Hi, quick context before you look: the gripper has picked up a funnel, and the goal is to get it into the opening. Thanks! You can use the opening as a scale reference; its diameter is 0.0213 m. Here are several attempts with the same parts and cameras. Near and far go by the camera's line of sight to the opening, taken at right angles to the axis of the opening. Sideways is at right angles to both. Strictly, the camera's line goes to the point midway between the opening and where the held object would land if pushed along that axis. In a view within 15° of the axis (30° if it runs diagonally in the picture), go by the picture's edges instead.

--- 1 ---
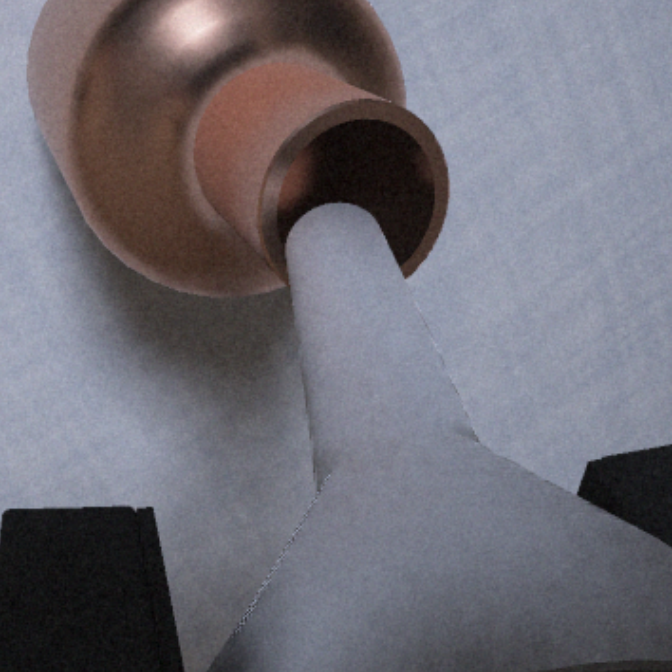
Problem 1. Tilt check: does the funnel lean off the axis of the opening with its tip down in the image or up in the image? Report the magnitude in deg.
up, 11 degrees
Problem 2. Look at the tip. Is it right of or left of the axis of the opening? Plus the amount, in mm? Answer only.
left, 5 mm
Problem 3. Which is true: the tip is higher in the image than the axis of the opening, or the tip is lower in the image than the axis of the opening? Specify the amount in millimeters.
lower, 4 mm
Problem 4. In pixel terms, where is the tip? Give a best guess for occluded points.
(334, 247)

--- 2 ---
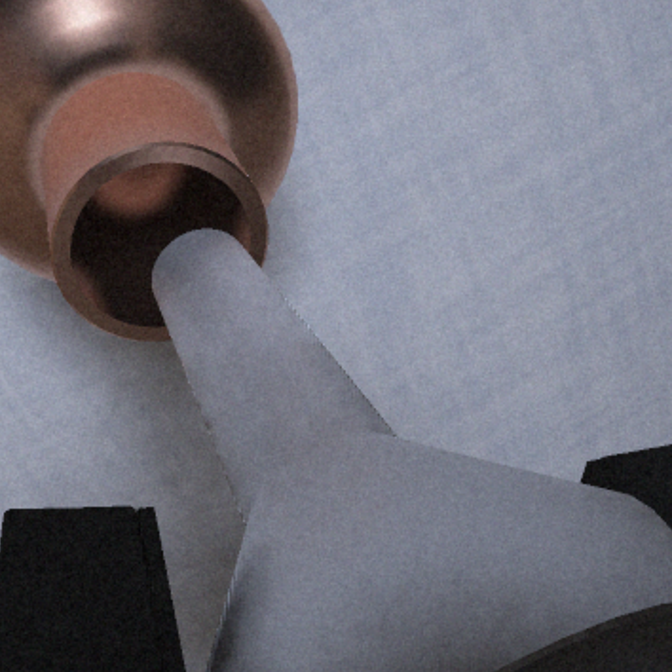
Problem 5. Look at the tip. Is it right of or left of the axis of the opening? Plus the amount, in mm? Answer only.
right, 3 mm
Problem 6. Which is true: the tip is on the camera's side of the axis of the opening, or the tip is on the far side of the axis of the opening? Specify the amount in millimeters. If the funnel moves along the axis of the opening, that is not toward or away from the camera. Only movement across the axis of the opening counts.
far side, 3 mm
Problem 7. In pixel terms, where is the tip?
(200, 274)

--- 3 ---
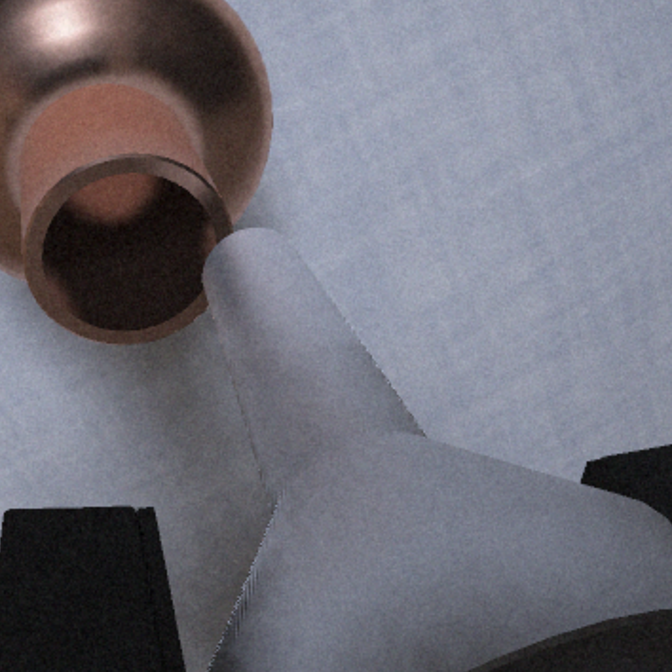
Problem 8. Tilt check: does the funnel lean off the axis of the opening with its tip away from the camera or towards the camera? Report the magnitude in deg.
0 degrees
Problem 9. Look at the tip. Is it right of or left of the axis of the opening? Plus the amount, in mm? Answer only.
right, 13 mm
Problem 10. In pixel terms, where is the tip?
(251, 273)

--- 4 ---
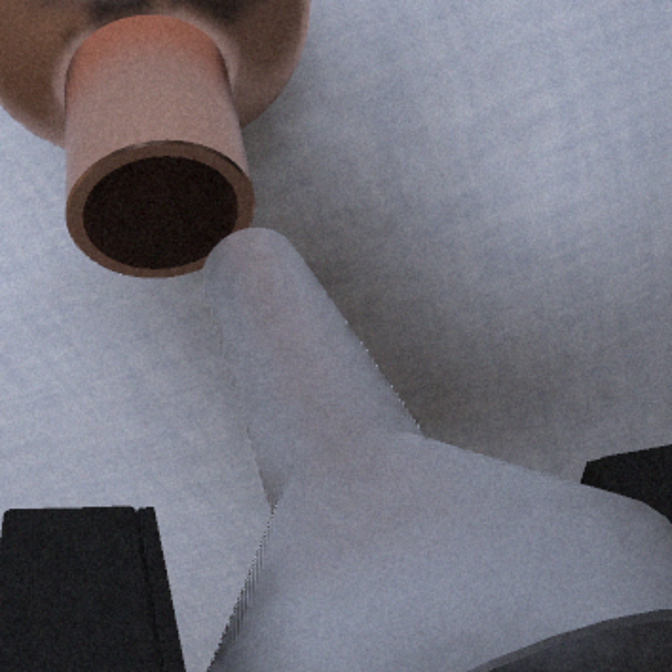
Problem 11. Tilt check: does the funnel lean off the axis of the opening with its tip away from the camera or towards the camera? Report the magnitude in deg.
away, 20 degrees
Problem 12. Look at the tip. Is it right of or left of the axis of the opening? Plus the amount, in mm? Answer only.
right, 10 mm
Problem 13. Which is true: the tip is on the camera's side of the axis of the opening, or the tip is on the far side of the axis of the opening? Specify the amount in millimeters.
camera's side, 7 mm
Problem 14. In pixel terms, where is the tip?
(251, 273)

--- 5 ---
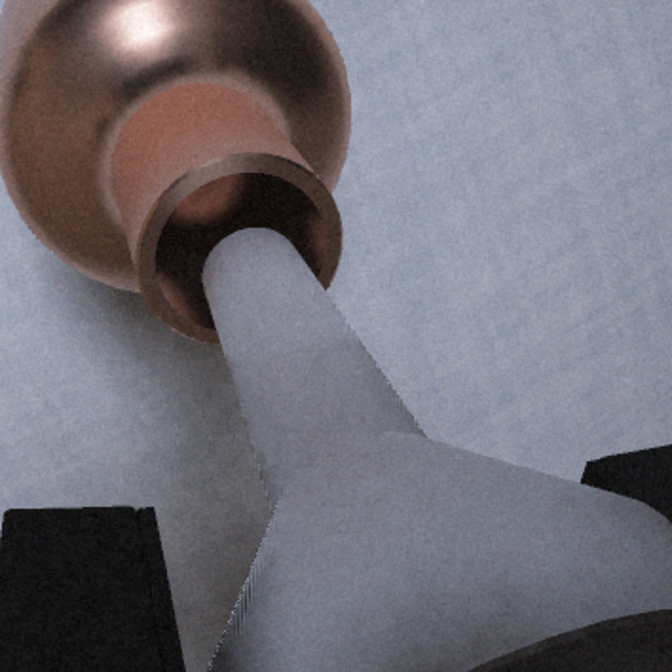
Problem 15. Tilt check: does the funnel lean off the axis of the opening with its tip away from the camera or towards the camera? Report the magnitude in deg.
0 degrees
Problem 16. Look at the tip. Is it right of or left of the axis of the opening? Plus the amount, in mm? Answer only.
0 mm
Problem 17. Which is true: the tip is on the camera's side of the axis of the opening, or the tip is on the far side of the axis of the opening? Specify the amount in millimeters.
0 mm
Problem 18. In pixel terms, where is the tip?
(251, 273)

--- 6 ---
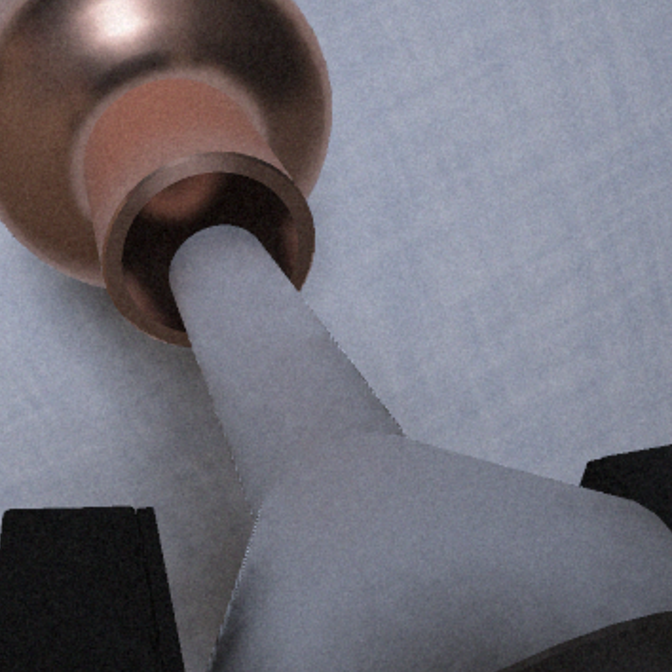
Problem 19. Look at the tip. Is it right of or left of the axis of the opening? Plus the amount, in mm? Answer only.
0 mm
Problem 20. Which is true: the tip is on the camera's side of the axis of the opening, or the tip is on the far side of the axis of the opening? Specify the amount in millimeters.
0 mm
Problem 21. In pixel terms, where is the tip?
(218, 270)

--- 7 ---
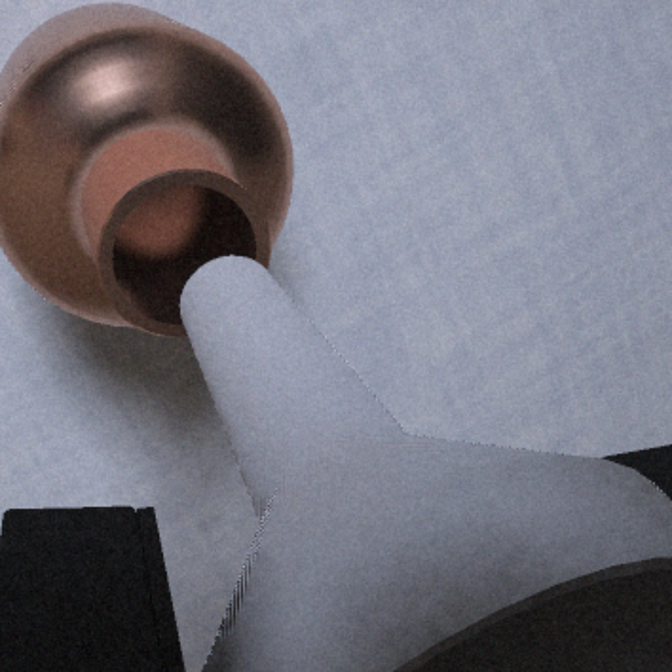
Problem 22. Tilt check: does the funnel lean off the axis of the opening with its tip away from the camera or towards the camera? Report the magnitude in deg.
towards, 4 degrees
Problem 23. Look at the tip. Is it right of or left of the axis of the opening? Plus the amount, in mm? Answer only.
right, 2 mm
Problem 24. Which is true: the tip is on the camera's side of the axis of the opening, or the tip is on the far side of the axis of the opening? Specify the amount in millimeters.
camera's side, 3 mm
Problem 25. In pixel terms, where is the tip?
(228, 301)

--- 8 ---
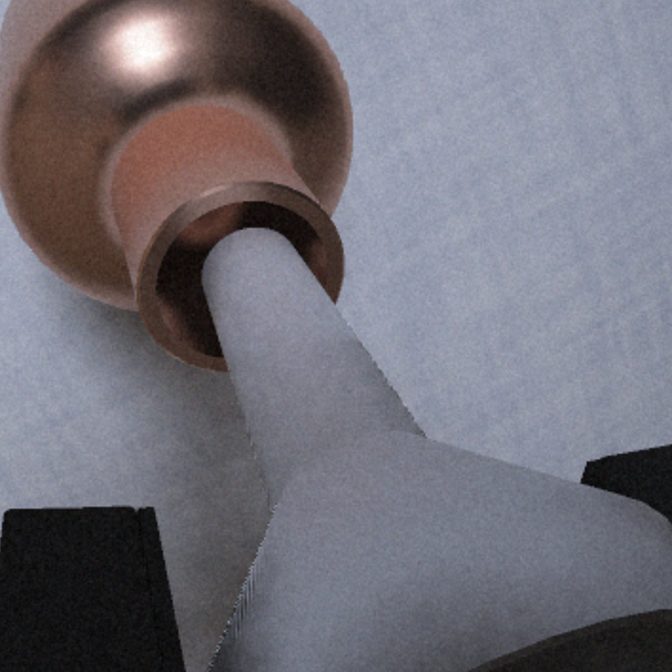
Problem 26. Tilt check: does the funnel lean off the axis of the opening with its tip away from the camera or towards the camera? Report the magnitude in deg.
0 degrees
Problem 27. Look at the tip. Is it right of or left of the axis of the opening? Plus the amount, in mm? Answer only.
right, 1 mm
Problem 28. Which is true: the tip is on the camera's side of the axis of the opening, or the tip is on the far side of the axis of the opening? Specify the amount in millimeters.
camera's side, 3 mm
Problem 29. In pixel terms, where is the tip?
(250, 273)
